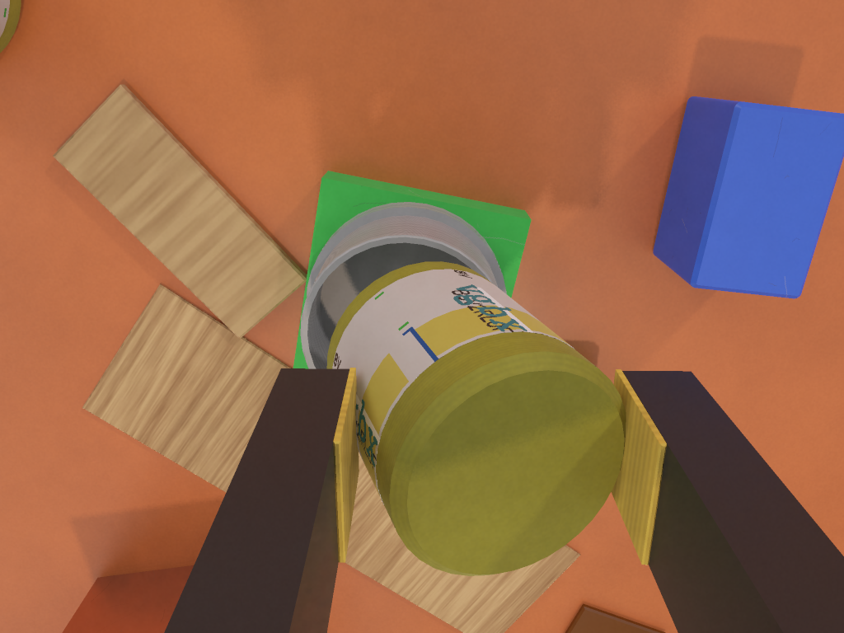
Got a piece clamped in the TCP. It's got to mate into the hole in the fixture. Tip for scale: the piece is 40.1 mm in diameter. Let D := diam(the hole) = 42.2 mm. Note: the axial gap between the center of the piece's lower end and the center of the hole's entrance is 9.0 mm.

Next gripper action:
Swing the piece's rear end 20 degrees left and 3 degrees toward the camera, pivoting on its leading end. Move the piece 3.6 mm left. Then push it straight in.
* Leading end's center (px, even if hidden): [420, 351]
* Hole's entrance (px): [403, 337]
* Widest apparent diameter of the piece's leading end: 175 px
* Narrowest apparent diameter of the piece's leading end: 147 px
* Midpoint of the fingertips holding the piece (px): [483, 421]
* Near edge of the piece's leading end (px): [426, 268]
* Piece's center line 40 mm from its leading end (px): [505, 458]
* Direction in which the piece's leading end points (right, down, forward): [-0.33, -0.38, 0.86]
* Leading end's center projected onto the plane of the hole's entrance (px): [420, 335]
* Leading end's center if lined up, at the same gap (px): [402, 353]
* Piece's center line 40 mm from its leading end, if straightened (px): [418, 452]
